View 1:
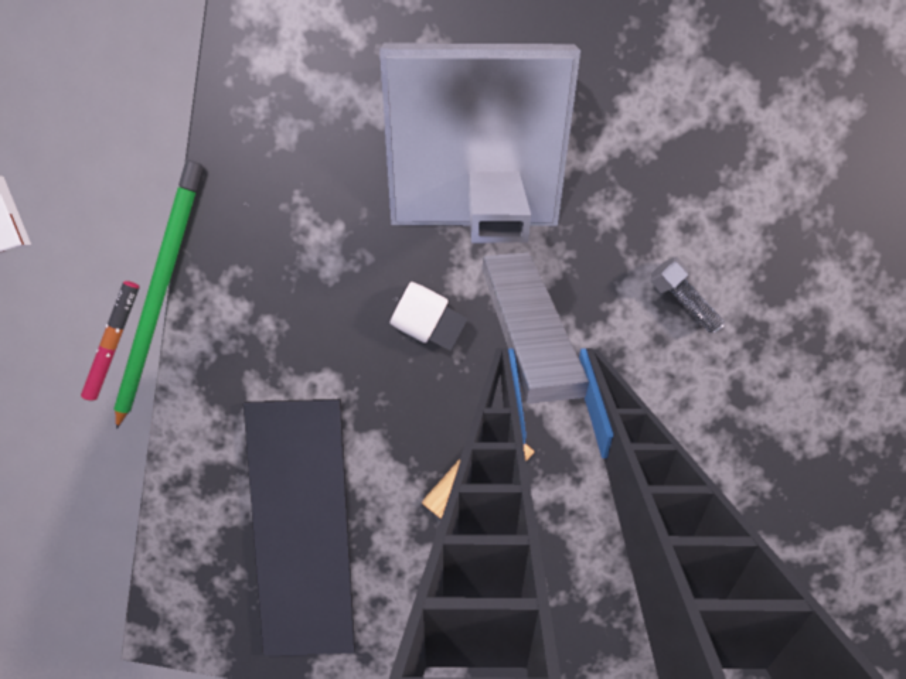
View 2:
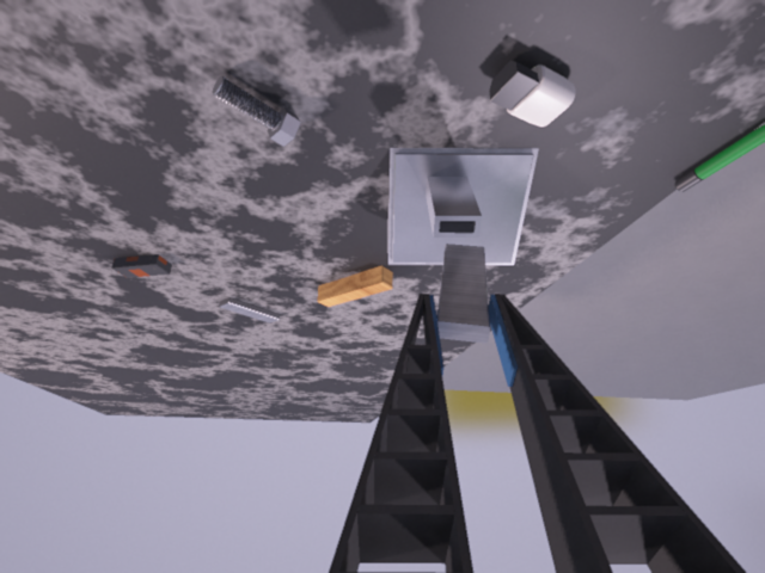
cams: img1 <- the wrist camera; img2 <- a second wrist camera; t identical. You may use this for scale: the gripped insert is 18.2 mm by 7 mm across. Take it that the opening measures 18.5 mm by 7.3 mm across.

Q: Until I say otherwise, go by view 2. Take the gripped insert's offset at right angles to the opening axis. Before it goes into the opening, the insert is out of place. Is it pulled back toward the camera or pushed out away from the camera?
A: Pulled back
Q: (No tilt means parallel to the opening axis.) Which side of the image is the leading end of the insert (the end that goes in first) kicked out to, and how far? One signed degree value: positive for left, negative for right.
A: -6.7°
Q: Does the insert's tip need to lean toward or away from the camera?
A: It needs to lean toward the camera.
